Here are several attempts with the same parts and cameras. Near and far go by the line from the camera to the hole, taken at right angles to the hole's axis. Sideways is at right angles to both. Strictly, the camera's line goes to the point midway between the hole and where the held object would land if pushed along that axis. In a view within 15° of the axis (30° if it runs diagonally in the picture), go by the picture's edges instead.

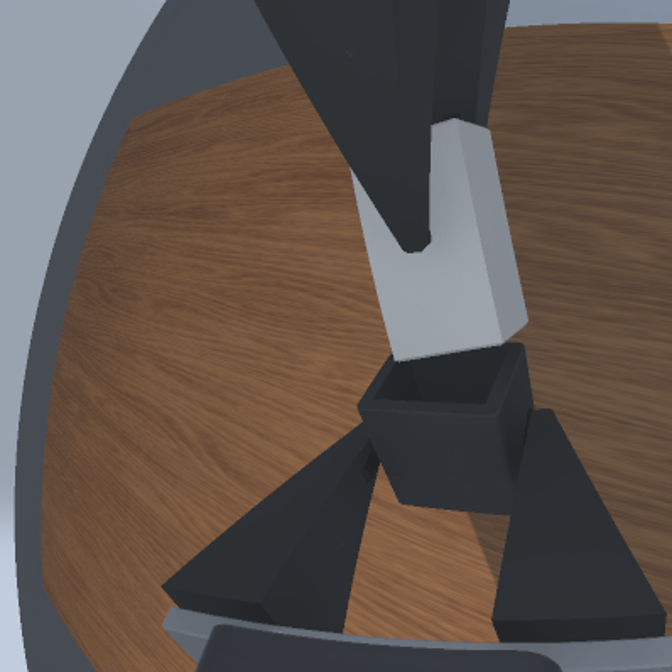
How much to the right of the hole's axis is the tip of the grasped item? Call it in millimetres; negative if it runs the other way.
7.8

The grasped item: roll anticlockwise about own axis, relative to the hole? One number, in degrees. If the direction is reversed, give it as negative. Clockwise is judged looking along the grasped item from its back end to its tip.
0

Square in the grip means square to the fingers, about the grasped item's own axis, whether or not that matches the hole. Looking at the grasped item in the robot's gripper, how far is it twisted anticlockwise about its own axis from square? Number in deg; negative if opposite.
2

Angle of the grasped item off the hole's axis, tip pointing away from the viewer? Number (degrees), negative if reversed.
-22
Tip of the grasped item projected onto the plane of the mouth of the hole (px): (468, 361)

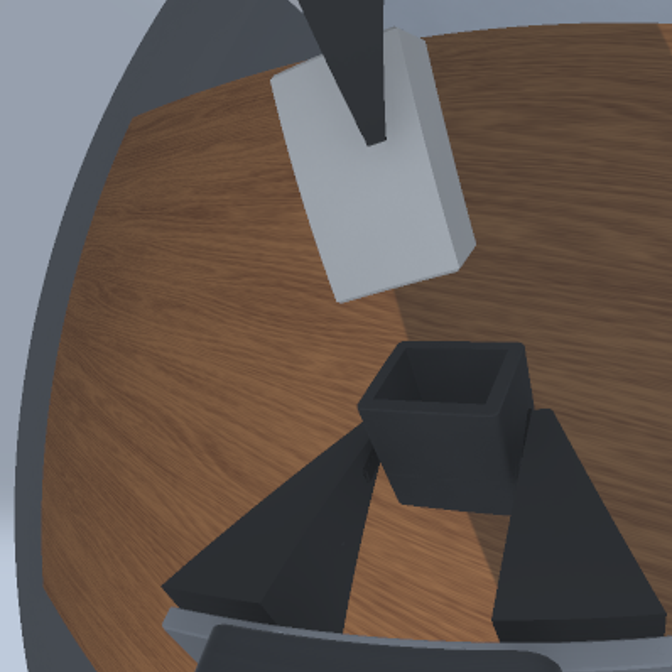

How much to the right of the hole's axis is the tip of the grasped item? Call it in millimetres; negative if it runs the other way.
-1.5

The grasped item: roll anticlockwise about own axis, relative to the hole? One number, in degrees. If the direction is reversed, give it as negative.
11

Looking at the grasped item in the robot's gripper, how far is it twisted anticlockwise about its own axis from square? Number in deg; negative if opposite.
-20

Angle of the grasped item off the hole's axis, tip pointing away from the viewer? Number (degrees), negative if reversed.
-12
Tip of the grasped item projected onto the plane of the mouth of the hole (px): (435, 372)

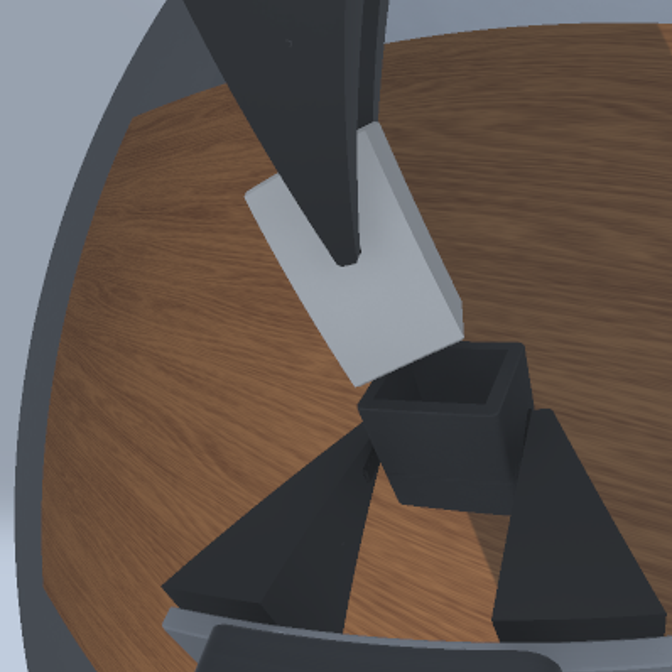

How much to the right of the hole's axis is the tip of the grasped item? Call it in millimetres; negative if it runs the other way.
-5.6

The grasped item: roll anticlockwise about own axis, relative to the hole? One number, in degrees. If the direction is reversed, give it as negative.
22

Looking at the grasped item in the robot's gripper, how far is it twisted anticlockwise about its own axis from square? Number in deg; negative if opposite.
1

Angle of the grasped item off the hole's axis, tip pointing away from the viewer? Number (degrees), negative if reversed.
-7
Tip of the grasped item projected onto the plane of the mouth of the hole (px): (419, 372)

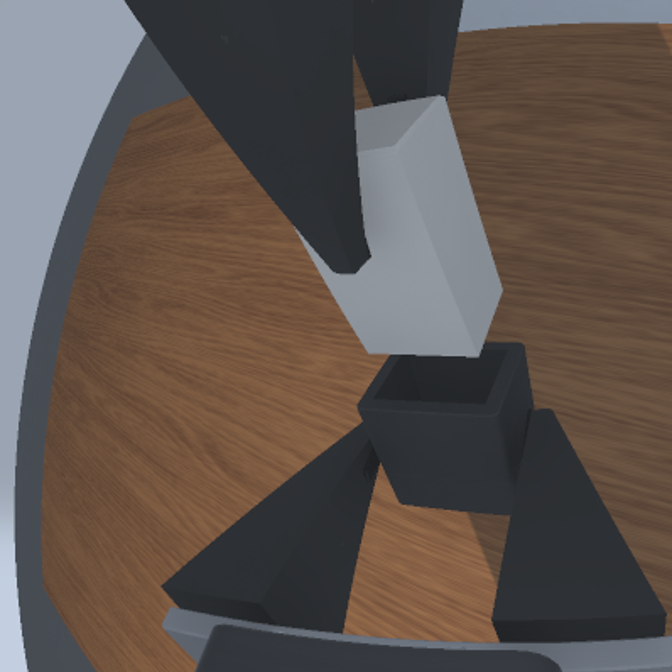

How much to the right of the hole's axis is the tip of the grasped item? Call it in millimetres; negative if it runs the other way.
2.0

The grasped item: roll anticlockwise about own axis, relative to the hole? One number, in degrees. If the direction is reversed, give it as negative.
-3

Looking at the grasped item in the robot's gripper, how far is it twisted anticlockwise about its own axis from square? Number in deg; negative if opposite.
0

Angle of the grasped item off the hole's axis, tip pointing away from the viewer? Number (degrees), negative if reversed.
12
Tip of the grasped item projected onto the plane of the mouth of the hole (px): (448, 370)

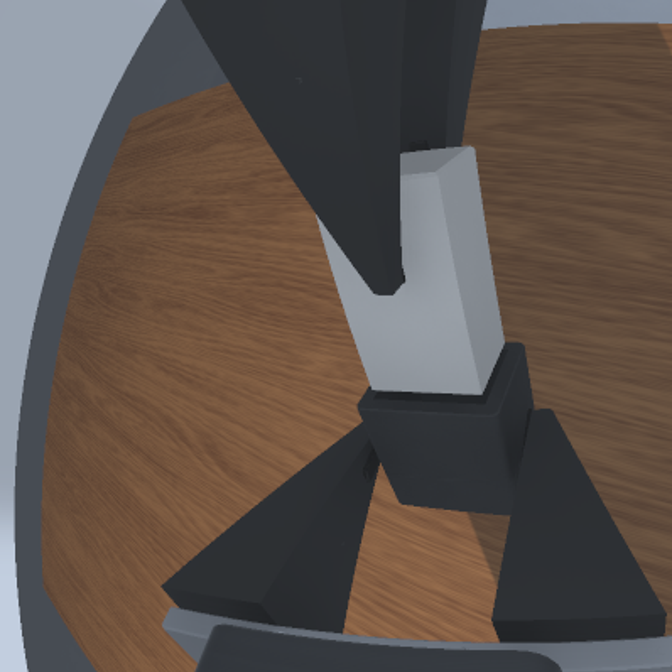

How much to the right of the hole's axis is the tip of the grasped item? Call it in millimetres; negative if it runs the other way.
0.0

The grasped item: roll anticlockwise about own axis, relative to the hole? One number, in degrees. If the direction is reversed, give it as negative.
0

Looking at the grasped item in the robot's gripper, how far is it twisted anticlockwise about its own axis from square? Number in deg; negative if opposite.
0

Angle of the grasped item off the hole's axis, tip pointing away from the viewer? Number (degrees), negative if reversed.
0
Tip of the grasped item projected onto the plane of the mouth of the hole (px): (441, 373)

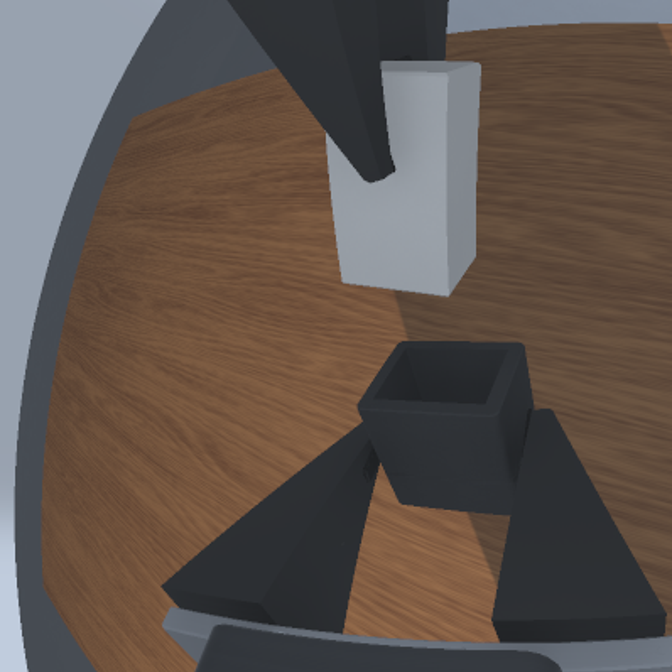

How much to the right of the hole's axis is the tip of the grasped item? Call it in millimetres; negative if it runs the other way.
-1.2

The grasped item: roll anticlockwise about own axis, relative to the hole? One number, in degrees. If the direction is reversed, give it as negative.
0

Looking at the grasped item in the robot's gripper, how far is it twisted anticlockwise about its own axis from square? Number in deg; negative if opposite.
0

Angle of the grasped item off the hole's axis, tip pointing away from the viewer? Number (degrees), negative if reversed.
5
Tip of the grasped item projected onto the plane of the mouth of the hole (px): (428, 341)

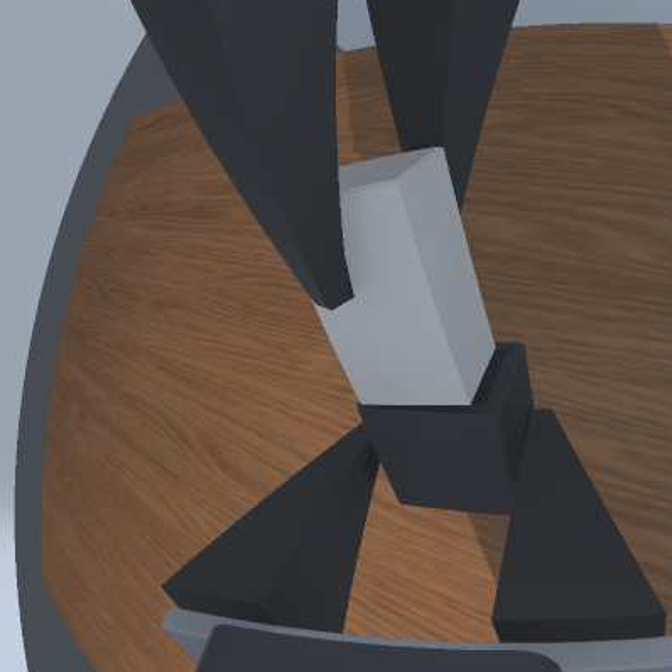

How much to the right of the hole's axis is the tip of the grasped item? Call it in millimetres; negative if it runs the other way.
-3.4

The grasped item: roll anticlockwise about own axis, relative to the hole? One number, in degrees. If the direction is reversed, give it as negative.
-1

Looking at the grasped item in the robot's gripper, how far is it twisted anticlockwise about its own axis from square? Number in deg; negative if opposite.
20

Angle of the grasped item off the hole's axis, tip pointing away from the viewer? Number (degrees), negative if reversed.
0
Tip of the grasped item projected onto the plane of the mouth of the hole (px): (432, 387)

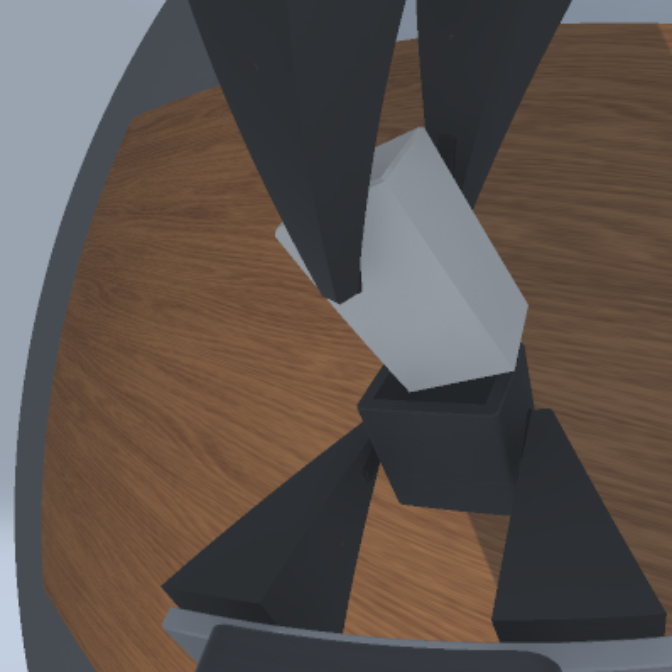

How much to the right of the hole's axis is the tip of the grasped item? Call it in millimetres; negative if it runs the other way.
8.8

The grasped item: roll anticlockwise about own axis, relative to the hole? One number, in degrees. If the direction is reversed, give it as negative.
1

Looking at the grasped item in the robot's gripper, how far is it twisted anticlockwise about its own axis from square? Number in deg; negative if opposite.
15

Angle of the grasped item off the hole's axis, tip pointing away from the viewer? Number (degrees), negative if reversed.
5
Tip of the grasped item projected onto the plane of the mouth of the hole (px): (474, 371)
